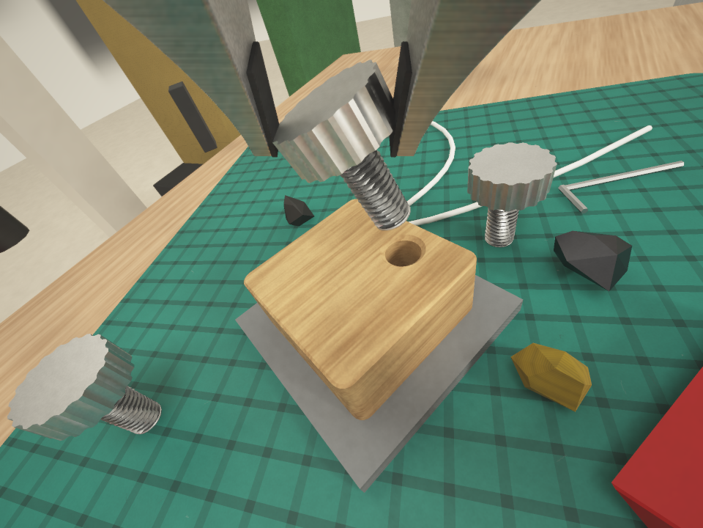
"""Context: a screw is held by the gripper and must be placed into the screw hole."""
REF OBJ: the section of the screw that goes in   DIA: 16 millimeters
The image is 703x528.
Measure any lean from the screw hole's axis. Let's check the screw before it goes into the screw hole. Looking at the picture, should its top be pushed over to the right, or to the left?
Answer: Right

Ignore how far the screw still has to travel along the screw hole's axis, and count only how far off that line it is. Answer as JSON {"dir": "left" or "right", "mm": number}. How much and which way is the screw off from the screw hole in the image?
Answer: {"dir": "left", "mm": 1.8}
